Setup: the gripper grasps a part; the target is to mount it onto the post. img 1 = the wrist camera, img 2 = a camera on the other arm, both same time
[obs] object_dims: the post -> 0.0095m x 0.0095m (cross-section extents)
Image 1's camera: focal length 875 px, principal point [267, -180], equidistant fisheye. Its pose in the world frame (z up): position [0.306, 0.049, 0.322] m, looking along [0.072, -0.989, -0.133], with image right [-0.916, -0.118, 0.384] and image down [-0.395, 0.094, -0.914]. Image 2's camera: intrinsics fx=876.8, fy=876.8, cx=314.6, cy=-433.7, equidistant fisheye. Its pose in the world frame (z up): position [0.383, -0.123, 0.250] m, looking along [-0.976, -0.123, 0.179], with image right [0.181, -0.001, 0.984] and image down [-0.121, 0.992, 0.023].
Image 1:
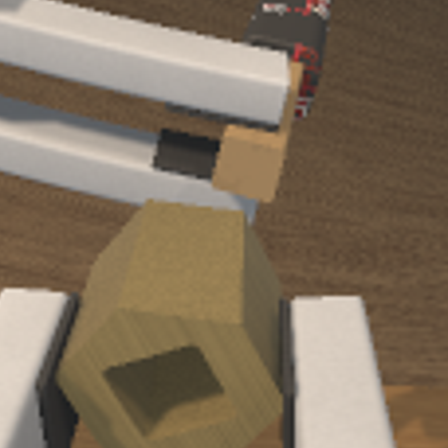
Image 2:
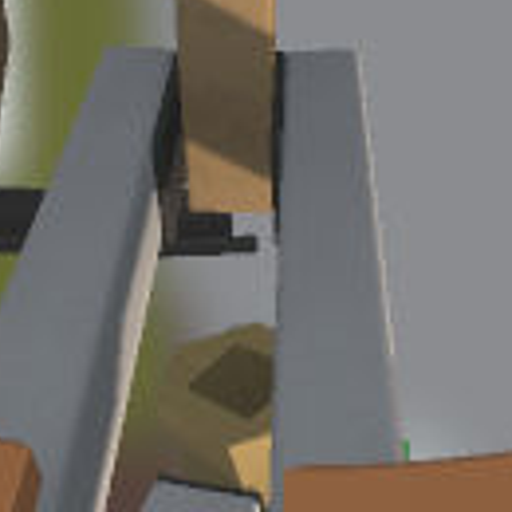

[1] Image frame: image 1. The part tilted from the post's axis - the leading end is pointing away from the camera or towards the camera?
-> Away
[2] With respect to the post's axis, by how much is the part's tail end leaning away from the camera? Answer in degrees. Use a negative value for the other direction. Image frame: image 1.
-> -6
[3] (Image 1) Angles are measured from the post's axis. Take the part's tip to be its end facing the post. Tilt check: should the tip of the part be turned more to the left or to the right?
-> right
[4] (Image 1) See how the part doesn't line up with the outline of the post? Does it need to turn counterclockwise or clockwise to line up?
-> clockwise
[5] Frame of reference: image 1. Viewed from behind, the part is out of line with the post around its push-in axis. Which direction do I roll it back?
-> Clockwise
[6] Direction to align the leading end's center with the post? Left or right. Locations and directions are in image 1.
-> Right
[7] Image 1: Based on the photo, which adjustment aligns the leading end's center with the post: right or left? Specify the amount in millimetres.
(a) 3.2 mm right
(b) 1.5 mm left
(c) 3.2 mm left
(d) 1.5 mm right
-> a
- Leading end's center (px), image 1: [188, 273]
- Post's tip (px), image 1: [247, 169]
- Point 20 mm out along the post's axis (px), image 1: [226, 239]
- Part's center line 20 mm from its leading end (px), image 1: [173, 368]
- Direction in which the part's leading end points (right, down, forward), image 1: [-0.01, 0.00, 1.00]
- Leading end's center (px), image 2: [242, 380]
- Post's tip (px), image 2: [235, 189]
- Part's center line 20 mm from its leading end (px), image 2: [267, 459]
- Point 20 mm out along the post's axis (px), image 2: [243, 315]
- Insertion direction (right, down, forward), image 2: [-0.01, -0.99, 0.12]
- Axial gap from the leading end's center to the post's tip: 29.1 mm
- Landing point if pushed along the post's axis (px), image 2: [230, 204]
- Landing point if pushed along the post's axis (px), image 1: [226, 166]
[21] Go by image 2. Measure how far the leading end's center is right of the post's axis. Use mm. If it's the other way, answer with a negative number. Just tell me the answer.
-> -0.6
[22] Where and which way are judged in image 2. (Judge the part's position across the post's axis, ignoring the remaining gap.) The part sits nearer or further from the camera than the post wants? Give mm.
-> Nearer, 3.1 mm.
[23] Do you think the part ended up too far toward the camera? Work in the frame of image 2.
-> Yes
